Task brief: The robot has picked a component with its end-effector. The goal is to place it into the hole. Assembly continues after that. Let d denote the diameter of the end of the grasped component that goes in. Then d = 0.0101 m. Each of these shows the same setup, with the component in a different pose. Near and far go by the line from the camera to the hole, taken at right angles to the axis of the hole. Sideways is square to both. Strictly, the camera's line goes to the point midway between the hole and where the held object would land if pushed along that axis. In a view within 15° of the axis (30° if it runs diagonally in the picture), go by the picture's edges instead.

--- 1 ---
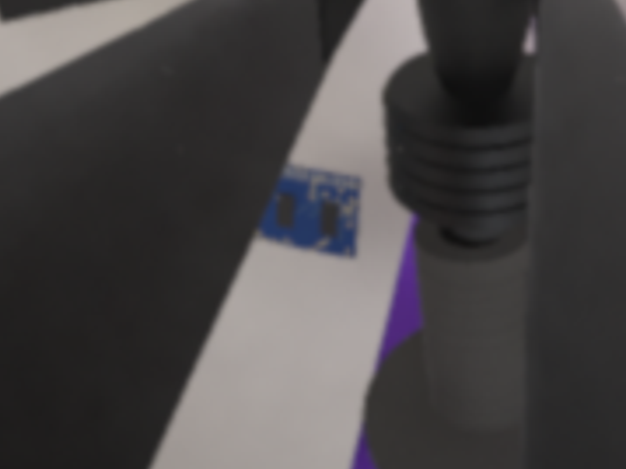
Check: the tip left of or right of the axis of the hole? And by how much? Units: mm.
Right, 1.2 mm
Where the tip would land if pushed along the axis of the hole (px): (480, 227)

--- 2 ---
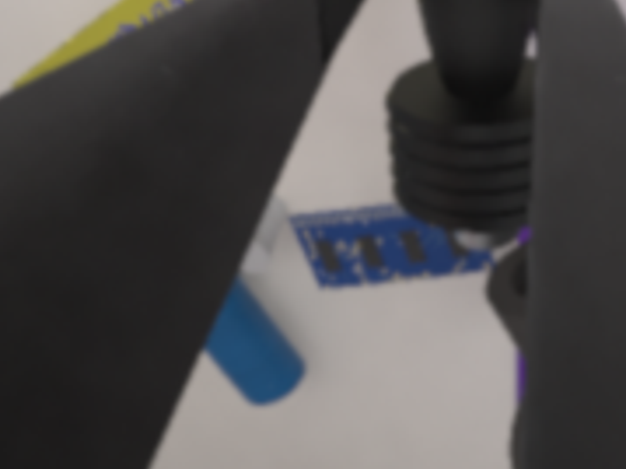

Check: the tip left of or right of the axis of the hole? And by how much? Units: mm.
Left, 4.3 mm
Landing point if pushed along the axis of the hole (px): (500, 255)

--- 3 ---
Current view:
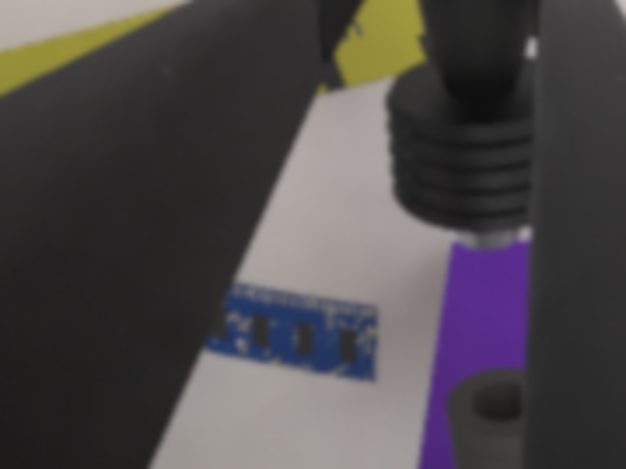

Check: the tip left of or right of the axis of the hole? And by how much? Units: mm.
Right, 0.3 mm
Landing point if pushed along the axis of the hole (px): (503, 382)

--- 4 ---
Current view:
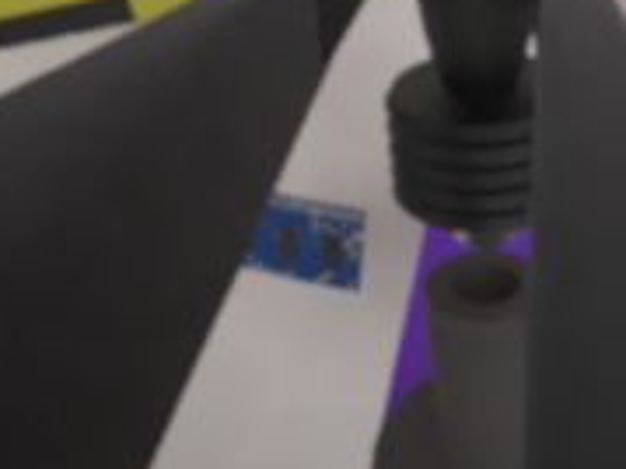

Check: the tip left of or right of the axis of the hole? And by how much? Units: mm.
Right, 0.8 mm
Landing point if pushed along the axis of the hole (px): (489, 261)

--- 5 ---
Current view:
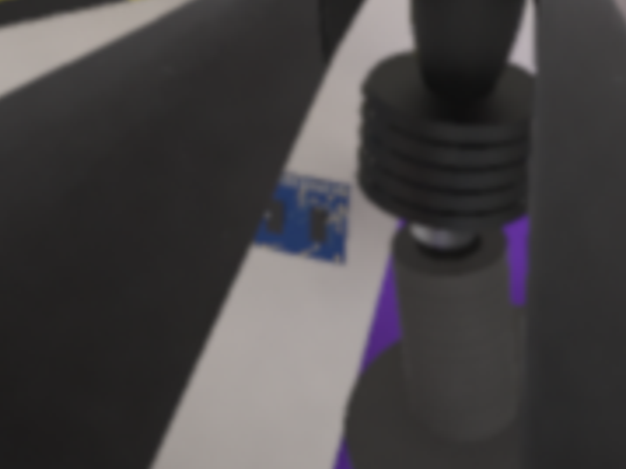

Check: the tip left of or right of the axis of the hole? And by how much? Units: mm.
Left, 0.6 mm
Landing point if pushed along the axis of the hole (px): (445, 251)

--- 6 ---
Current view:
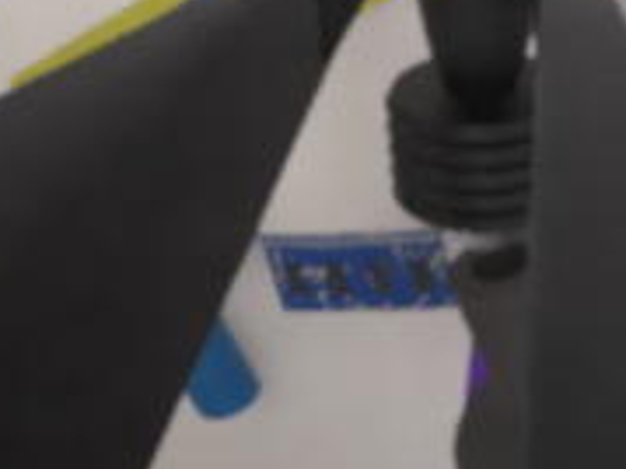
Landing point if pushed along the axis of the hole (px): (504, 273)

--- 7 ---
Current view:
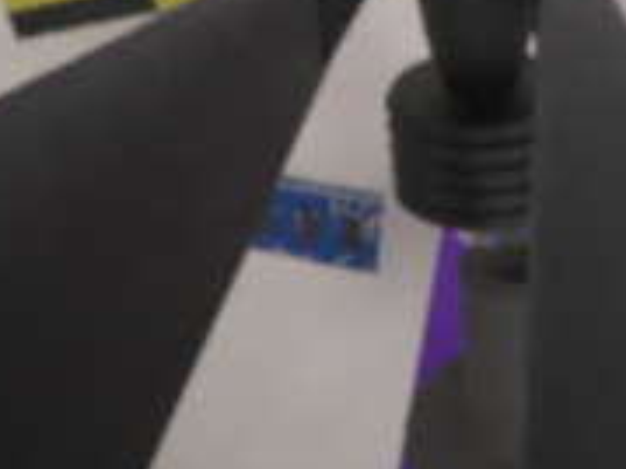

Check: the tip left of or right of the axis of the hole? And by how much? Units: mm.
Left, 4.0 mm
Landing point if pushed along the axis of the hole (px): (490, 263)

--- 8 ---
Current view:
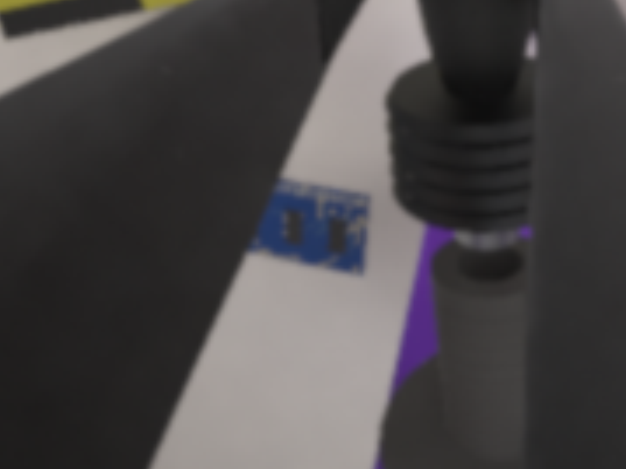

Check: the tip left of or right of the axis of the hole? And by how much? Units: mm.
0.0 mm
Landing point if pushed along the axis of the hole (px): (489, 262)
